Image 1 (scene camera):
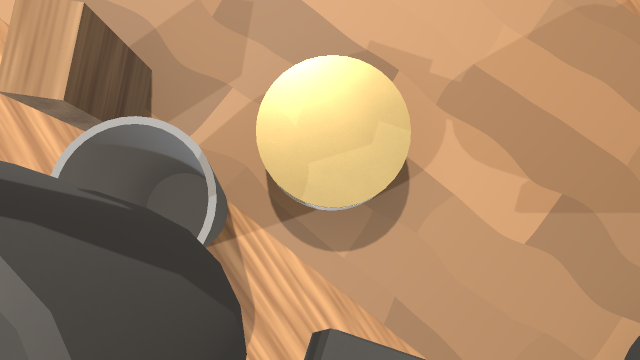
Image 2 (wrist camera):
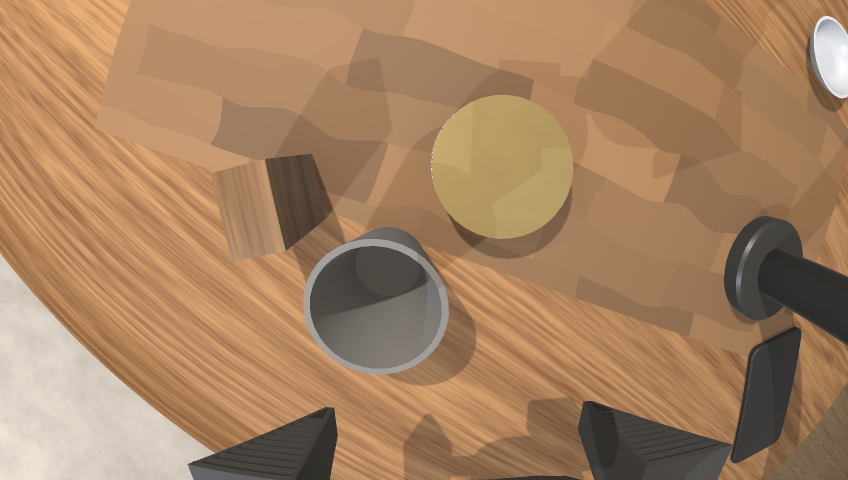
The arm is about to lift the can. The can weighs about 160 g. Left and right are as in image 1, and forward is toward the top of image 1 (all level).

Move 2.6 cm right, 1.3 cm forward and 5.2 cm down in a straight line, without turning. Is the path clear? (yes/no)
yes
